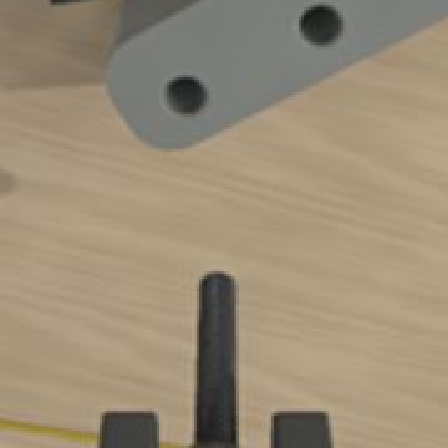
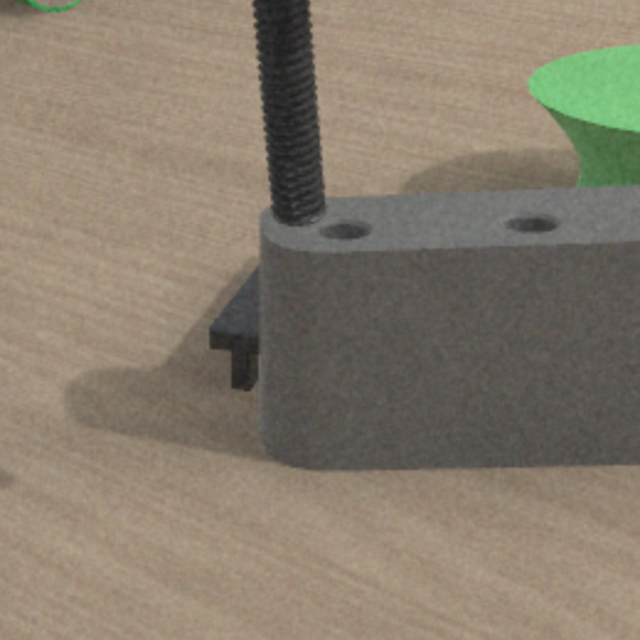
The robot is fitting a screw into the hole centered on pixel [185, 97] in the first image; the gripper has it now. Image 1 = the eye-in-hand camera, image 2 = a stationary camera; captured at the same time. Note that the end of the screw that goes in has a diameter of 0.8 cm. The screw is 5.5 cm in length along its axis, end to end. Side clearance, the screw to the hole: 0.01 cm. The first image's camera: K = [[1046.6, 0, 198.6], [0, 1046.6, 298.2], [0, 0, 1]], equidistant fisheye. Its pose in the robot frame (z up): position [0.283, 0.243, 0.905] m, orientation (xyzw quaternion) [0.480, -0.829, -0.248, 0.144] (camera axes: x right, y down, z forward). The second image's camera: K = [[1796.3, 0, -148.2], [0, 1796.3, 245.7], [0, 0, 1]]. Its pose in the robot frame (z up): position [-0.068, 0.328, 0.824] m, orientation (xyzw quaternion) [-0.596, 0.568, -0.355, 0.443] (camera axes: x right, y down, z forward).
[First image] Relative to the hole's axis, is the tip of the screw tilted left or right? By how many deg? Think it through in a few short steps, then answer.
Tip at (217, 285)
30 mm back along its center line: (216, 397)
If it were straight, that would be at (220, 376)
The difference has a component of 3.5 px left
At about 5.64 px/mm, that's 3.5 / 5.64 = 0.6 mm
Its tail end leans asin(0.6 / 30) = 1° that way, so its tip points right
=> 1° right
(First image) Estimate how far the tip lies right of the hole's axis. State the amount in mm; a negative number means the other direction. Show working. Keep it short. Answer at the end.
Tip at (217, 285), hole at (185, 97)
Gap along the axis ≈ 15.1 mm
Pushed straight in, it lands at (216, 246)
Its miss has a component of 30.9 px right
Scale that way ≈ 4.92 px/mm
Offset = 30.9 / 4.92 = 6.3 mm
=> 6.3
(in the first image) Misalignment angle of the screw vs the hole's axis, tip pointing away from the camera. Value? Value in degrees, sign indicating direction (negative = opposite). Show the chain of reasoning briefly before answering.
If it were straight, the screw would be seen about 33° from end-on
It's seen about 42° from end-on
Its tail end leans 42 - 33 = 9° away from the camera, so its tip points towards the camera
=> -9
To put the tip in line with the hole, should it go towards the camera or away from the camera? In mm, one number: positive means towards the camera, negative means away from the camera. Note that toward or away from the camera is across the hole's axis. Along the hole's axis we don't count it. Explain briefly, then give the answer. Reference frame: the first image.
The first image: tip at (217, 285), hole at (185, 97)
The second image: tip at (299, 214), hole at (343, 229)
Let g be the gap along the axis, d the offset away from the first image's camera, and s the offset to the right in the first image
s ≈ 6.3 mm
In the first image it looks 37.0 mm out along the axis: 0.38 g + 0.92 d - 0.04 s = 37.0
In the second image it looks 2.0 mm out along the axis: 0.93 g - 0.33 d - 0.13 s = 2.0
Solving: g = 15.2 mm, d = 34.2 mm
=> 34.2
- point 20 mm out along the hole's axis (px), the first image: (183, 139)
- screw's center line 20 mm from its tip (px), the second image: (288, 91)
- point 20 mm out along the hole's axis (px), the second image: (345, 113)
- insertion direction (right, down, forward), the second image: [0.08, 0.93, 0.36]
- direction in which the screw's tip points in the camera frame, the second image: [0.19, 0.87, 0.46]
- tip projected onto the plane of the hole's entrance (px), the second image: (298, 309)
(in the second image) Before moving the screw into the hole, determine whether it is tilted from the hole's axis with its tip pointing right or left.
right
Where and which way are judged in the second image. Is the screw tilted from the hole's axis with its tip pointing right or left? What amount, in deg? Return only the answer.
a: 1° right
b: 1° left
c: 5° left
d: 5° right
d
